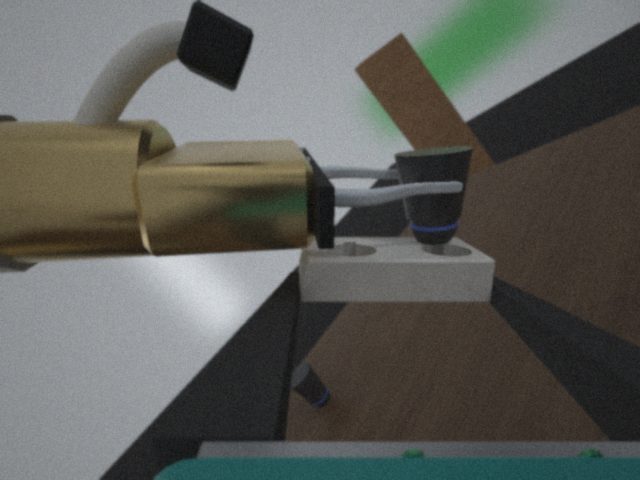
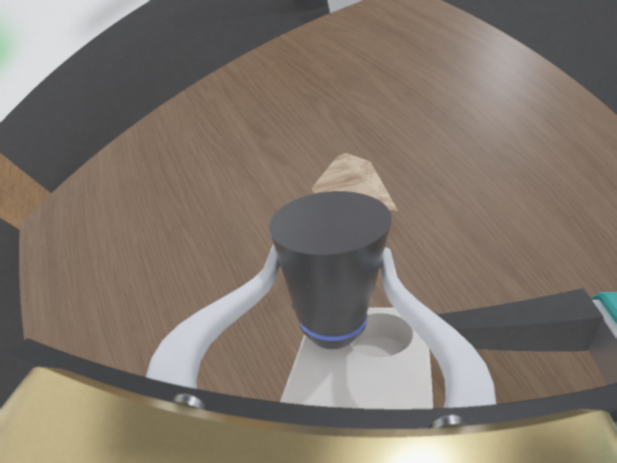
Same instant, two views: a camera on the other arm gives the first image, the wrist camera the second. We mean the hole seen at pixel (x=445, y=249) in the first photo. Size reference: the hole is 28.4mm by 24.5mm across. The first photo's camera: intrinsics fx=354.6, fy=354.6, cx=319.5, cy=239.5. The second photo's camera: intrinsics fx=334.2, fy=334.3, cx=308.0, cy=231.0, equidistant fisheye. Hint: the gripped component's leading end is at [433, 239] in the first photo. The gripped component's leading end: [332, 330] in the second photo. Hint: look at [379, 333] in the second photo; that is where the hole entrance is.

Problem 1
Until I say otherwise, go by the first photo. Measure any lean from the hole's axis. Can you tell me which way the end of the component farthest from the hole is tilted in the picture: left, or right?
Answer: Left

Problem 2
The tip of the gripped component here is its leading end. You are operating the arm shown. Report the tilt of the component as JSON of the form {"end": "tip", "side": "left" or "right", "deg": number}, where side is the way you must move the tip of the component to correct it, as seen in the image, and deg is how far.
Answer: {"end": "tip", "side": "left", "deg": 5}

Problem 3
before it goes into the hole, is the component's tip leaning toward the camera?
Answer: no

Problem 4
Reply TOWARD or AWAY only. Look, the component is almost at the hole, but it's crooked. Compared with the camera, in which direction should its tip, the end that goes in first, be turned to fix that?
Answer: TOWARD

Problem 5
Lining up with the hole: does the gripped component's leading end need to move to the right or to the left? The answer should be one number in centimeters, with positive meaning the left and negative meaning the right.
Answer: -0.62

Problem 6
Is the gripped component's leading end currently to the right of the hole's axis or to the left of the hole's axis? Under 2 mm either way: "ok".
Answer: left

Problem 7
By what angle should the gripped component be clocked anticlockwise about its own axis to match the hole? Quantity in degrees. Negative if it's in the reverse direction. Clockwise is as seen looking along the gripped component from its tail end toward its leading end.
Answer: 24

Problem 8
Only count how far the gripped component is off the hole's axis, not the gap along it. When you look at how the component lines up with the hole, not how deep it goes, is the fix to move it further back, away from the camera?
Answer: No

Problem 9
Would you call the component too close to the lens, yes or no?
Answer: No

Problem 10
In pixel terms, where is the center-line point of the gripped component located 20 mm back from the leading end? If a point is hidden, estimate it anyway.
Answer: [433, 203]

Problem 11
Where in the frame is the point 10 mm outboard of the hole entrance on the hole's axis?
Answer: [447, 230]

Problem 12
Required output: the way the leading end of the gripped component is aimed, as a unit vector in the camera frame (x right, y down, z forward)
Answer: [0.12, 0.94, 0.31]

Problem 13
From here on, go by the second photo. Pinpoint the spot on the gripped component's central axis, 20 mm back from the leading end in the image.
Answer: [332, 289]

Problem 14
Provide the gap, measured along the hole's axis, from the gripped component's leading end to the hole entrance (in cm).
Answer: 0.15

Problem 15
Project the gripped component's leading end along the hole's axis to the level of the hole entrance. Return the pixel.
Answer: [333, 333]

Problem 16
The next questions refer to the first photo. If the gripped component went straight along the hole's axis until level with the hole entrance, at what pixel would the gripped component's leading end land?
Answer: [433, 241]
